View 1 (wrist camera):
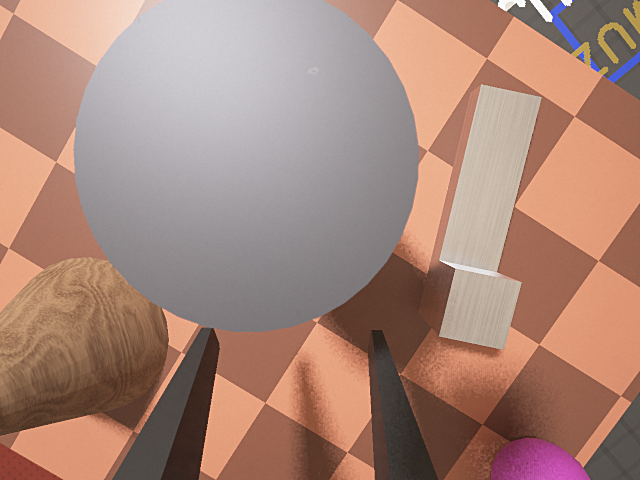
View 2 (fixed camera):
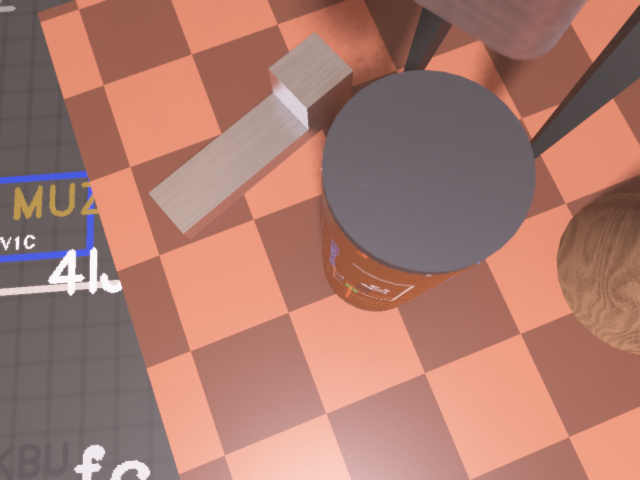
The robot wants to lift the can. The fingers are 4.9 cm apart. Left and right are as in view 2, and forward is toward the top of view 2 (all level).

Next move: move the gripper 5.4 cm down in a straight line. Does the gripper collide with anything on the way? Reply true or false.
false
